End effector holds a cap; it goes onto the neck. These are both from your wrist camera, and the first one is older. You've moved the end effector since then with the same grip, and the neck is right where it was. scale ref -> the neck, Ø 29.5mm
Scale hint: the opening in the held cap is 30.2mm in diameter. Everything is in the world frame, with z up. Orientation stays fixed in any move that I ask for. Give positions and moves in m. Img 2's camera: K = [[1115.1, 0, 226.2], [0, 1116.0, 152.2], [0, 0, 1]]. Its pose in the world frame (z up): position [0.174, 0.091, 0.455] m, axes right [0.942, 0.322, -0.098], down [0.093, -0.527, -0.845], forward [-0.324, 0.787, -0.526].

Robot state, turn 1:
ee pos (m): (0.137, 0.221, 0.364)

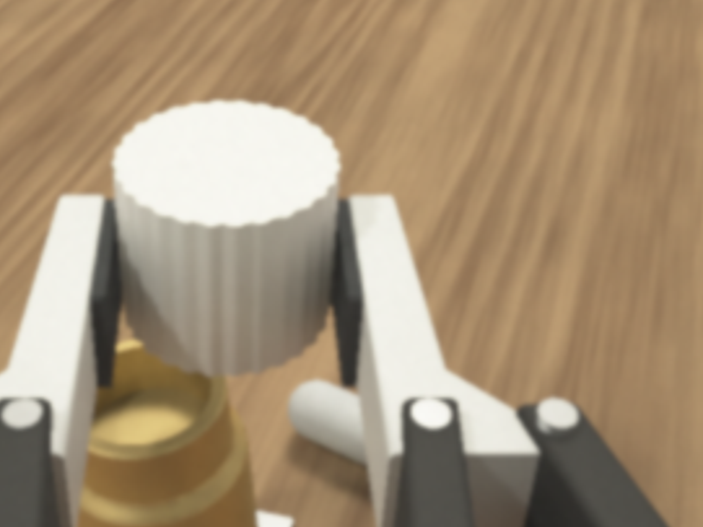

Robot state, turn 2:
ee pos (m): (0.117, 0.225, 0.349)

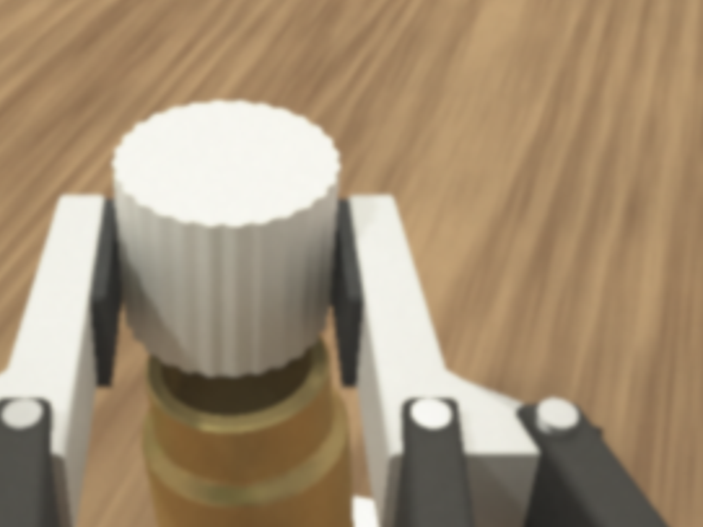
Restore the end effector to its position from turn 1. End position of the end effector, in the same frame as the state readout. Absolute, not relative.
(0.137, 0.221, 0.364)
